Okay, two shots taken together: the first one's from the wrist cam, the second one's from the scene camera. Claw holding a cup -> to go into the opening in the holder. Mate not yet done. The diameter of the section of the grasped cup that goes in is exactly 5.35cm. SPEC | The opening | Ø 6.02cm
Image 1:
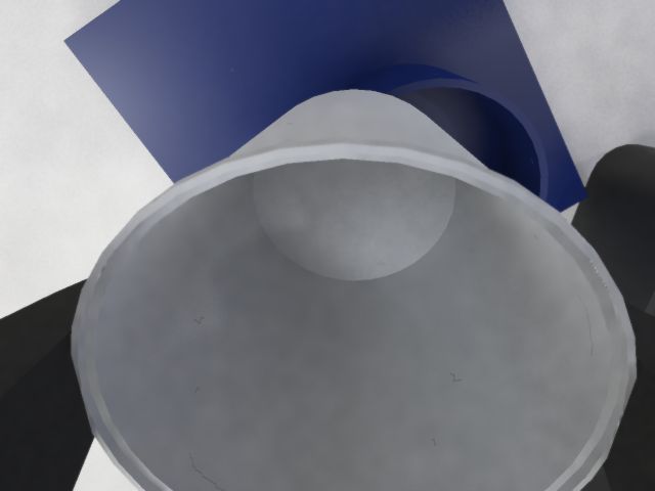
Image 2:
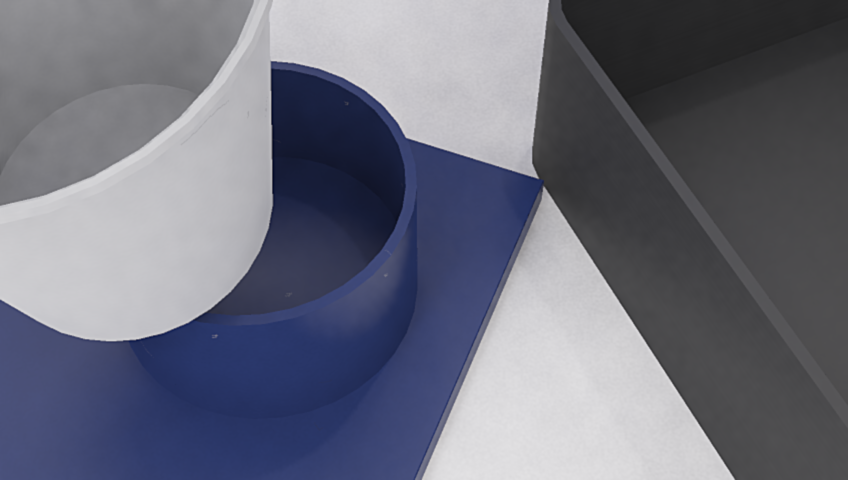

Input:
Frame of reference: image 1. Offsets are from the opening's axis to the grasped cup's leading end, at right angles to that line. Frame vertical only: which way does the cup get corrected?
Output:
Toward the bottom
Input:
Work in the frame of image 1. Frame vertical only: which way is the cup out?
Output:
Toward the top
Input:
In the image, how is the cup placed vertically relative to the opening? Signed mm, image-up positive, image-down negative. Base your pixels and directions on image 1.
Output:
+4.4 mm
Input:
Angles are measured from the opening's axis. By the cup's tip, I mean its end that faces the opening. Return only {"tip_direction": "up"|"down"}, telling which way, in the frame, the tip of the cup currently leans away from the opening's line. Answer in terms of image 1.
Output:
{"tip_direction": "up"}
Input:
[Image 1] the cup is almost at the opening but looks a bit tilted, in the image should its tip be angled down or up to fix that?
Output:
its tip should be angled down.
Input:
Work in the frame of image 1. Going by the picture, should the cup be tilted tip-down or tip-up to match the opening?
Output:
tip-down
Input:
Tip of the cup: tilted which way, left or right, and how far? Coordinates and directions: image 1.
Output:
8° to the right
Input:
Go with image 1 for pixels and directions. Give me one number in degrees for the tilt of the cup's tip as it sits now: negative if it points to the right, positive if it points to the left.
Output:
-8°
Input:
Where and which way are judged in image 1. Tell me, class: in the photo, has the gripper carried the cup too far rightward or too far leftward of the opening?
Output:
It has carried it too far leftward.
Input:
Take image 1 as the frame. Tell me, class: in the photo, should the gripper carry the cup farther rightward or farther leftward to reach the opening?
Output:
It should carry it farther rightward.
